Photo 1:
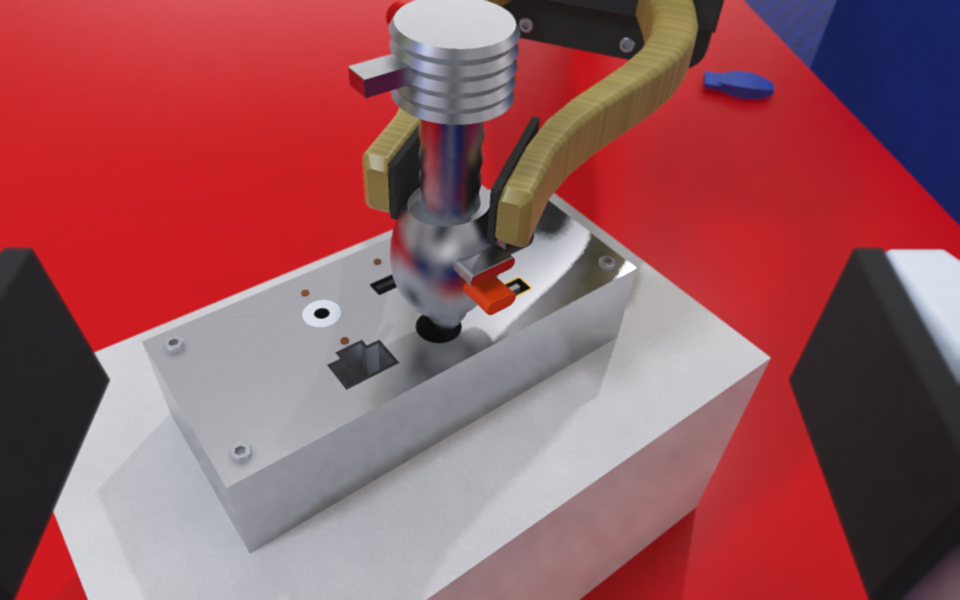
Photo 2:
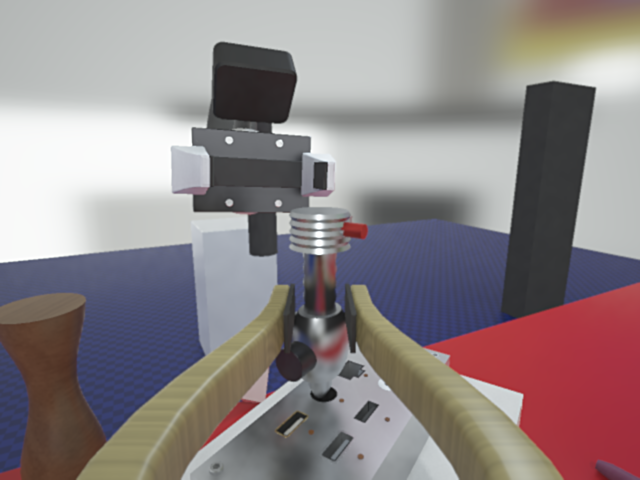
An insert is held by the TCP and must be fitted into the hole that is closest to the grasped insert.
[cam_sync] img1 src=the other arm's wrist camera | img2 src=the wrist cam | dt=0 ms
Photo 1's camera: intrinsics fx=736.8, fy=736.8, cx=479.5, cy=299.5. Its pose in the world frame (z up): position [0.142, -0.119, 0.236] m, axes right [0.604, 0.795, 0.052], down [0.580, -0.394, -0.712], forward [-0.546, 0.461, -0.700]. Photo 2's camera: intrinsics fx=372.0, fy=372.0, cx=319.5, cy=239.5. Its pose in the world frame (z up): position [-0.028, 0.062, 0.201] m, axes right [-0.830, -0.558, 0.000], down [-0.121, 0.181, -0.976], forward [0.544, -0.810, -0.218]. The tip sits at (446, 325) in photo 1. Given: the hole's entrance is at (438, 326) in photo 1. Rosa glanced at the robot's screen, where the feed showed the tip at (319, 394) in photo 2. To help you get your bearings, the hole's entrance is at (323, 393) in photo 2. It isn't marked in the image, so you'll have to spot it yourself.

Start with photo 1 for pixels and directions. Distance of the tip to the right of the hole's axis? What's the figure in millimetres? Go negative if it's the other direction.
+1.8
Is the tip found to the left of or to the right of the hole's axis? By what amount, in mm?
Right, 1.8 mm
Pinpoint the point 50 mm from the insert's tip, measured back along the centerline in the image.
(451, 143)
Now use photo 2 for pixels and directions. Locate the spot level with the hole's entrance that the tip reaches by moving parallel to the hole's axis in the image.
(319, 394)
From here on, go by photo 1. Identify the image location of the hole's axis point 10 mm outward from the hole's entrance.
(439, 296)
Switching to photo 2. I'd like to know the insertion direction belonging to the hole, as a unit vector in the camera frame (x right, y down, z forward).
[0.00, 0.98, 0.22]
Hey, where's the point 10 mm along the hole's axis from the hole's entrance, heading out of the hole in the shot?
(323, 371)
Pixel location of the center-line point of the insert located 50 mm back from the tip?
(319, 274)
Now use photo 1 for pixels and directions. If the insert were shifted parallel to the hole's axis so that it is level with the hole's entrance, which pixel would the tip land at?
(446, 325)
